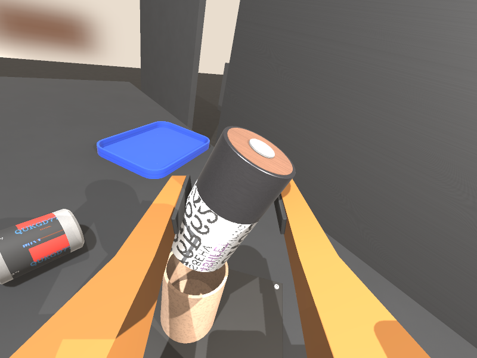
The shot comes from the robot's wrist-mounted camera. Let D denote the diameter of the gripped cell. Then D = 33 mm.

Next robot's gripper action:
Swing the gripped cell's top 16° left, pivoting on its lower end. Move the gripped cell 0.8 mm right and 1.6 mm away from the camera. Then push it straight in.
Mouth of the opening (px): [196, 267]
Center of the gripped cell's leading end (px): [199, 243]
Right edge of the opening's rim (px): [225, 270]
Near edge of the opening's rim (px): [191, 295]
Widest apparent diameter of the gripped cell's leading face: 64 px
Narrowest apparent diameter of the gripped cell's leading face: 49 px
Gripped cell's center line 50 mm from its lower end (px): [247, 170]
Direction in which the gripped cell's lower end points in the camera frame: [-0.48, 0.74, 0.48]
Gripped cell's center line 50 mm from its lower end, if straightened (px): [214, 159]
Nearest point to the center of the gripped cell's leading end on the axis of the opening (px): [201, 240]
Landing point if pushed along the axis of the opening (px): [195, 269]
